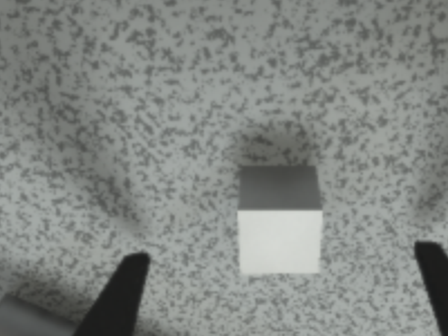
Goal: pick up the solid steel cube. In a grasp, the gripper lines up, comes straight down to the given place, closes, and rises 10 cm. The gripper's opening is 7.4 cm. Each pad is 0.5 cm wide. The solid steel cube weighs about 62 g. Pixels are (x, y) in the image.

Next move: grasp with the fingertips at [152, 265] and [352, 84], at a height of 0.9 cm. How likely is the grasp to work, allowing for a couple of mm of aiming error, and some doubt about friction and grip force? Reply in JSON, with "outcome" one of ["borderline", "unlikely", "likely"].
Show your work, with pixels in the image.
Way in: clear.
The fingers overlap it by 1.1 cm from their tips.
They meet a corner or a slope.
That's too steep for friction to hold.
Answer: {"outcome": "unlikely"}
